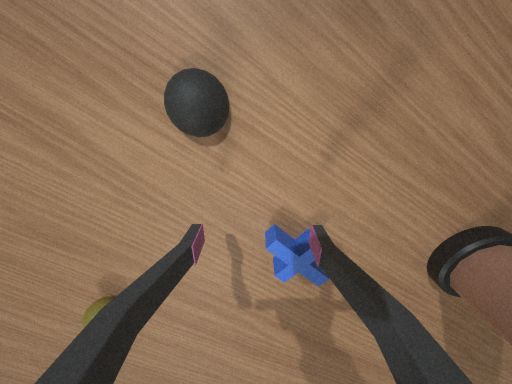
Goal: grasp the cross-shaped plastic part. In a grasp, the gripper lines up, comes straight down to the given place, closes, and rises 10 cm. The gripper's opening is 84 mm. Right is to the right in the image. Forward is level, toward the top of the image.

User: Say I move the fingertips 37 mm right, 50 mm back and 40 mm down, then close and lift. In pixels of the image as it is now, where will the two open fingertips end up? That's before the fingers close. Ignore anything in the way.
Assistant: (252, 247) and (330, 248)

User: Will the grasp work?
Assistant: Yes
